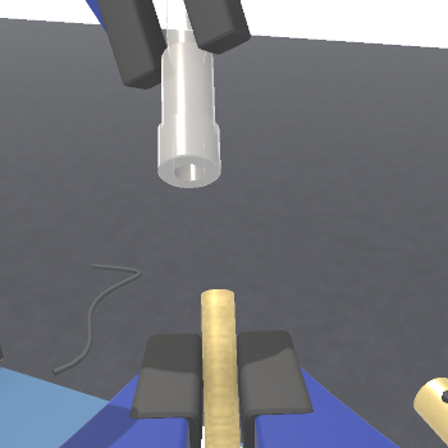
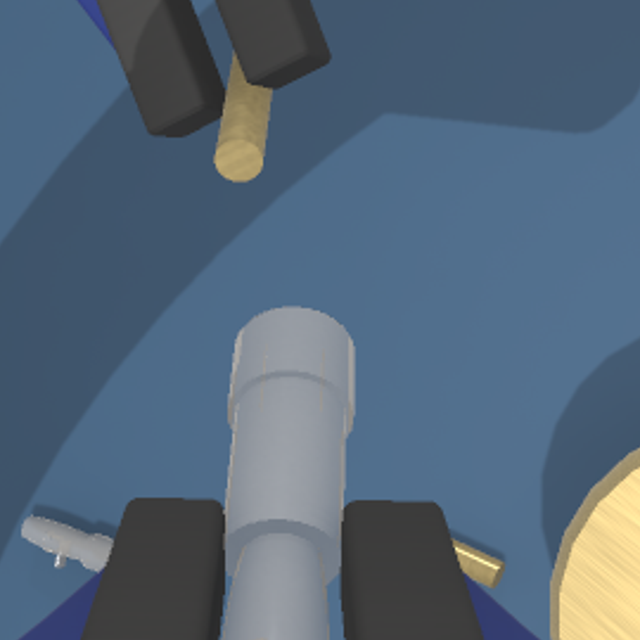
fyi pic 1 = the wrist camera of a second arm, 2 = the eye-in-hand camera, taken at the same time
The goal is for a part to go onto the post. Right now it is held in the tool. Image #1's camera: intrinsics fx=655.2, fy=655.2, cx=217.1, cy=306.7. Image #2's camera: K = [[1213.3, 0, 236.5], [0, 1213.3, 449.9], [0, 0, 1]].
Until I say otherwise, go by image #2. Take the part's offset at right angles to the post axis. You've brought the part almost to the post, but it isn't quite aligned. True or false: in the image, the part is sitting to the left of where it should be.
False
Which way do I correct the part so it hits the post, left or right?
left
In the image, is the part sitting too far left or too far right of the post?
Right
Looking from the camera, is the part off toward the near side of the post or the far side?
Far side
